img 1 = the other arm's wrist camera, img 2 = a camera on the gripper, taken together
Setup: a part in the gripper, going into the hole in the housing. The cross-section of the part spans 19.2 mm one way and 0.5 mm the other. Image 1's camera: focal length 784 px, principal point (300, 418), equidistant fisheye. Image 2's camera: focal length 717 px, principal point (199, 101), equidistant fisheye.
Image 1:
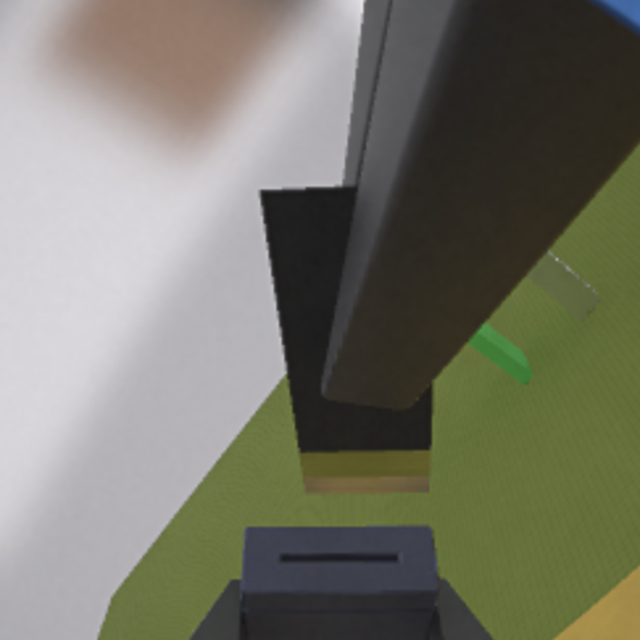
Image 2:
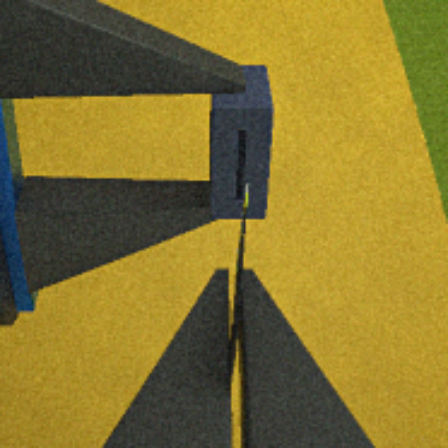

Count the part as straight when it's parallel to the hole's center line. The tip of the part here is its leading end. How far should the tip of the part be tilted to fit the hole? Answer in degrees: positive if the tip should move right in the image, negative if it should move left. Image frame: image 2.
-4°

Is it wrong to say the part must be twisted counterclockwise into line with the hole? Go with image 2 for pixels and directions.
No

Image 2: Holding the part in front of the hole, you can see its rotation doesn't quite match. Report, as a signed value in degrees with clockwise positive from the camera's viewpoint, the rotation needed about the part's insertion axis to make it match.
-4 degrees

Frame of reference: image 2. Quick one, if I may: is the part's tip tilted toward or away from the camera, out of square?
Away

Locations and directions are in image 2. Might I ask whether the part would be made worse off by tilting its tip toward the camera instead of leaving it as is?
No

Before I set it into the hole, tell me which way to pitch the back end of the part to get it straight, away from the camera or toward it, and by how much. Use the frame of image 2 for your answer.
Away from the camera by 6°

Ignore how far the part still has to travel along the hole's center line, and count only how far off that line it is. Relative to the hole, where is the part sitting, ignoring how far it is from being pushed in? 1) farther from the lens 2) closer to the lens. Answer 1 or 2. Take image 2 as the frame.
1

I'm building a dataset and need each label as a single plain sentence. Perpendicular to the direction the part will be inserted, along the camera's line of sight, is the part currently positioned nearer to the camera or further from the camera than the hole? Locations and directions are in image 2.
It is positioned further from the camera.

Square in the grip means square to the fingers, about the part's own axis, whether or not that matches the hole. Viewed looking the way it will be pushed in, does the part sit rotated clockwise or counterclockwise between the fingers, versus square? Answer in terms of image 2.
clockwise
